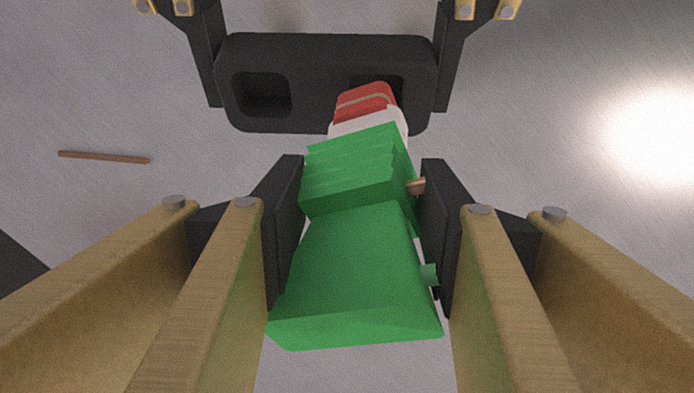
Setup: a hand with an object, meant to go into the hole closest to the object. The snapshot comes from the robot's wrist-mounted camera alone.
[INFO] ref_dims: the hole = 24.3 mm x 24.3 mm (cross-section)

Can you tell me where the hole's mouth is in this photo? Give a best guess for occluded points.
x=376, y=98
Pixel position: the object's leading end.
x=369, y=108
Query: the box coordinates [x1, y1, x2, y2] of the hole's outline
[346, 73, 408, 120]
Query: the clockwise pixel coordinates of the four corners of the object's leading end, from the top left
x=336, y=94, x=385, y=78, x=402, y=121, x=356, y=134
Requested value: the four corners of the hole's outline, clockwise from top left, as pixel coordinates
x=346, y=73, x=408, y=74, x=402, y=120, x=347, y=119
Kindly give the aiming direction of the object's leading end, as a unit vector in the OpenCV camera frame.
[0.10, -0.71, 0.69]
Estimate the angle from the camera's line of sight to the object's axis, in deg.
33.3
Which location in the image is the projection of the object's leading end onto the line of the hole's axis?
x=375, y=116
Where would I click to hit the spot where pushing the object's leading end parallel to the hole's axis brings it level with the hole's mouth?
x=370, y=90
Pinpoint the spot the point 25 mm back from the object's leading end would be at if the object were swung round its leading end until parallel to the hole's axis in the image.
x=369, y=155
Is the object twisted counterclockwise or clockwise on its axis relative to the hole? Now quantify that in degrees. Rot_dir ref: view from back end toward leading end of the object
23.4 degrees counterclockwise
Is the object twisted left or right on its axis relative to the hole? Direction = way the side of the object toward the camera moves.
Left
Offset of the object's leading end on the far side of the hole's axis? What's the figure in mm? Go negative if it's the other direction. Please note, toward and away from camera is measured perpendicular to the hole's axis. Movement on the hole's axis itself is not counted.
-4
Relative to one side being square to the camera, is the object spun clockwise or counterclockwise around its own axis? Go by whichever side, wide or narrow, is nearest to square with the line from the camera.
Counterclockwise
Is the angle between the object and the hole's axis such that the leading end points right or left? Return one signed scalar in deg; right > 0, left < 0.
2.6
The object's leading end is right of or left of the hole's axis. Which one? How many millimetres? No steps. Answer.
2 mm left
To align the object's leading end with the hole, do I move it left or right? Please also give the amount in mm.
2 mm right
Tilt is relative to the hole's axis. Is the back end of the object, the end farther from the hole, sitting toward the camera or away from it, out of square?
Toward the camera
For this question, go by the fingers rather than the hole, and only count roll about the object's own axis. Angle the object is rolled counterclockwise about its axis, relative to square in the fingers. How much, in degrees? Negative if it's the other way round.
23.2
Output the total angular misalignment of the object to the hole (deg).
8.2
